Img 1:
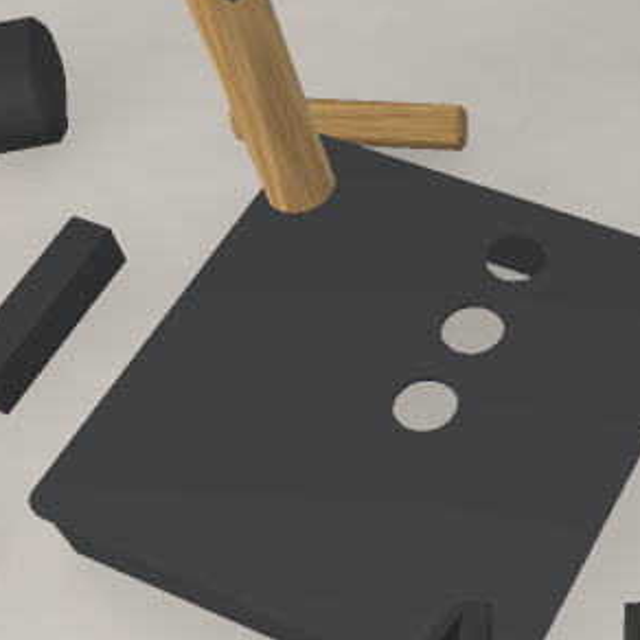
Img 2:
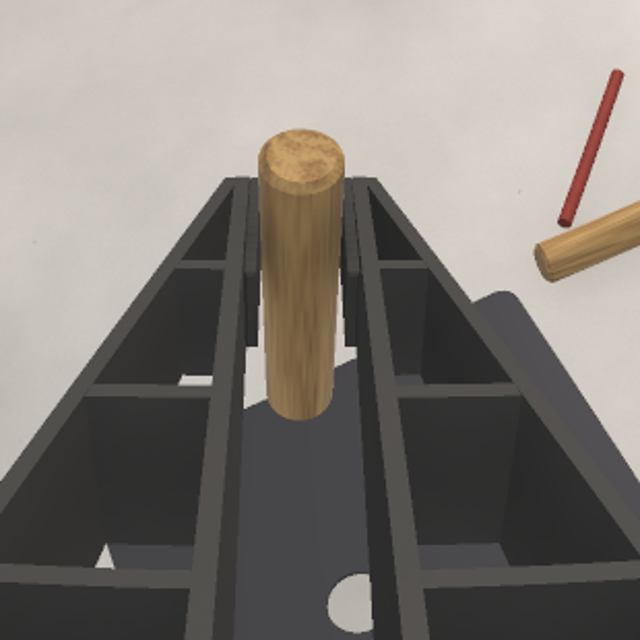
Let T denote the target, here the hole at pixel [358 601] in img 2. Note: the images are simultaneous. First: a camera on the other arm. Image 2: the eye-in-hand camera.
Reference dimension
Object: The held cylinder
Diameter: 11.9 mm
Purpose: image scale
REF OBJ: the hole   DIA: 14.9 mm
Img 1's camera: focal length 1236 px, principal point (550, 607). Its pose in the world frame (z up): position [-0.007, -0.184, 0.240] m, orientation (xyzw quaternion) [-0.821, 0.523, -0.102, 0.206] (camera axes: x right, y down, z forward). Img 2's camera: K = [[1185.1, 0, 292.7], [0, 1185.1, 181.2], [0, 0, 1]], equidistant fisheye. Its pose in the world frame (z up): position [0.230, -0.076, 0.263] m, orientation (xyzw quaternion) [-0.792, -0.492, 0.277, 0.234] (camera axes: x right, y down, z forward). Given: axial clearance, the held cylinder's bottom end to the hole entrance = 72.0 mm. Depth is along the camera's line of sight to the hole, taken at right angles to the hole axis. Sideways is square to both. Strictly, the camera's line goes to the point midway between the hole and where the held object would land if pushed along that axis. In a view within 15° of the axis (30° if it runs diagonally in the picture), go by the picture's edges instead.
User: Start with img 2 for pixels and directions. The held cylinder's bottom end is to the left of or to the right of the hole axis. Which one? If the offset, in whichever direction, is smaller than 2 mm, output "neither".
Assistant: right
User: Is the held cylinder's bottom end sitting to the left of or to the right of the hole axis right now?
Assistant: right
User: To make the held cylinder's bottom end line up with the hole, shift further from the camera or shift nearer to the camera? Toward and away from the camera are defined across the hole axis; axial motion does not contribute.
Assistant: nearer
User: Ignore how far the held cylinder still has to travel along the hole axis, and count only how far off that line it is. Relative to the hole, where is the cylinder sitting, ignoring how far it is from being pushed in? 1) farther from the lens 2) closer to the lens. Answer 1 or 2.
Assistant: 1
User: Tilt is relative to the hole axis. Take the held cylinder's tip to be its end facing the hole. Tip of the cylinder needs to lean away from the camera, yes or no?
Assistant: No
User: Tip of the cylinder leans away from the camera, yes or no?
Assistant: Yes
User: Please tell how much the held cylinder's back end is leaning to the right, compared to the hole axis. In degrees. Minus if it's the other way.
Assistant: +11
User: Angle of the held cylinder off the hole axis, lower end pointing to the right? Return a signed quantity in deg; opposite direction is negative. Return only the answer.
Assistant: -11
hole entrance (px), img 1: (424, 403)
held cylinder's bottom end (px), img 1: (304, 195)
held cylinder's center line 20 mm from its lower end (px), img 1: (263, 89)
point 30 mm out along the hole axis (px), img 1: (404, 317)
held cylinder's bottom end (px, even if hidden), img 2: (299, 394)
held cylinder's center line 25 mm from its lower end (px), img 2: (300, 319)
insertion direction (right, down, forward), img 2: [0.21, 0.64, 0.74]
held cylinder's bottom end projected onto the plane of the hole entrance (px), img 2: (363, 548)
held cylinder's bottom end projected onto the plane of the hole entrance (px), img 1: (376, 433)
